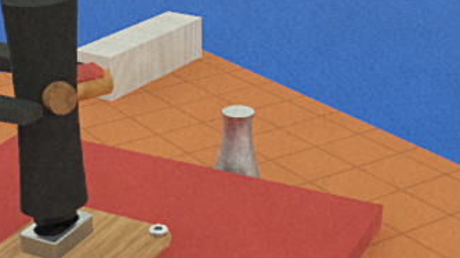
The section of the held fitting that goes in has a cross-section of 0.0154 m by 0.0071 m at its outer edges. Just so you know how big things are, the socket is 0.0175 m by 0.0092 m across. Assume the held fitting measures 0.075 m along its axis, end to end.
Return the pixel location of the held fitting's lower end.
[55, 217]
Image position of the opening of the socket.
[56, 223]
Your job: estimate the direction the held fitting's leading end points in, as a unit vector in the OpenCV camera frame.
[0.01, 0.85, 0.52]
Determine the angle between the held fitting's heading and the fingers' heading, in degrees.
91.4°
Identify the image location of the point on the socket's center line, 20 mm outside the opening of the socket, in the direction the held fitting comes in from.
[52, 169]
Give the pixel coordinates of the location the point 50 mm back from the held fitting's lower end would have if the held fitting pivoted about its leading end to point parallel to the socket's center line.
[44, 73]
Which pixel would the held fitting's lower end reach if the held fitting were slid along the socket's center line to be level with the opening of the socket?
[55, 223]
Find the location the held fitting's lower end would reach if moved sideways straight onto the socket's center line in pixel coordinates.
[56, 217]
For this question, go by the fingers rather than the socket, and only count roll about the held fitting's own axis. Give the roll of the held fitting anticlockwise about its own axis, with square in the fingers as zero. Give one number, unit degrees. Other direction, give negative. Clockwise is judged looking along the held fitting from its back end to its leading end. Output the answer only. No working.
-28.3
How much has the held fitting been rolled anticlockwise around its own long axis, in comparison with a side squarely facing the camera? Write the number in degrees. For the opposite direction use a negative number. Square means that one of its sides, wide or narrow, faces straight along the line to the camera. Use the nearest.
25.2
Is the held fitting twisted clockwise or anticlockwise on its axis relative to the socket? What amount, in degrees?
clockwise, 28.3°
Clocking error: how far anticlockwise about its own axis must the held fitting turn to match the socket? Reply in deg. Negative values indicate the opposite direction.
28.3
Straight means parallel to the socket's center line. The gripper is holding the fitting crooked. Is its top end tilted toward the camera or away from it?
toward
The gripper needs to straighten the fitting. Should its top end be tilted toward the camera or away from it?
away
